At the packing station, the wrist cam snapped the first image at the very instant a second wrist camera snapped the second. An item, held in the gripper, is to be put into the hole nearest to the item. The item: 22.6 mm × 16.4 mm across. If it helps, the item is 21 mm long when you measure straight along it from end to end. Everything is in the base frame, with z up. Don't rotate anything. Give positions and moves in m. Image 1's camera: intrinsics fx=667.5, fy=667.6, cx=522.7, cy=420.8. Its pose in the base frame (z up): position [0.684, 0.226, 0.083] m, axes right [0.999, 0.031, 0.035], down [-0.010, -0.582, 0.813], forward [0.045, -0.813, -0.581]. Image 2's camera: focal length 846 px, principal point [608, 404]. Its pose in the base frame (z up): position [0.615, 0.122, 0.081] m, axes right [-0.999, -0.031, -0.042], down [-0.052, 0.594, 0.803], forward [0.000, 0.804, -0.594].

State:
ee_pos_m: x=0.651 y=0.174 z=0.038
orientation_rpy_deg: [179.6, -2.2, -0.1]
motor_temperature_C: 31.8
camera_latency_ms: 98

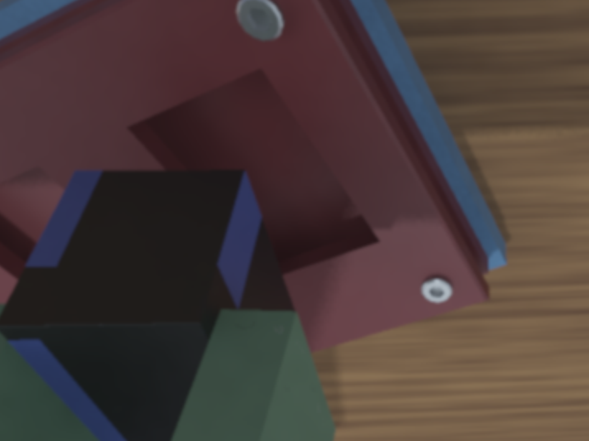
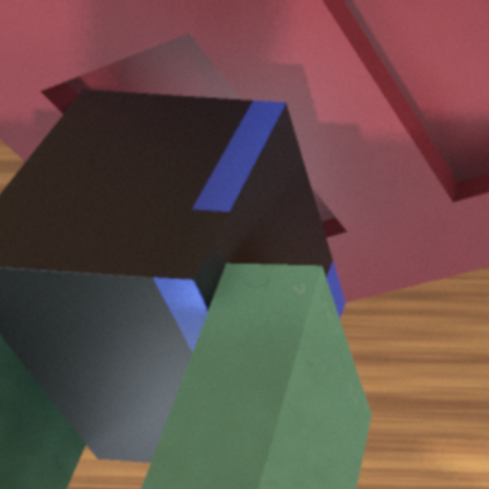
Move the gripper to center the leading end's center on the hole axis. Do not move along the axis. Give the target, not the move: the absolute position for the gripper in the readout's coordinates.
x=0.657 y=0.177 z=0.038
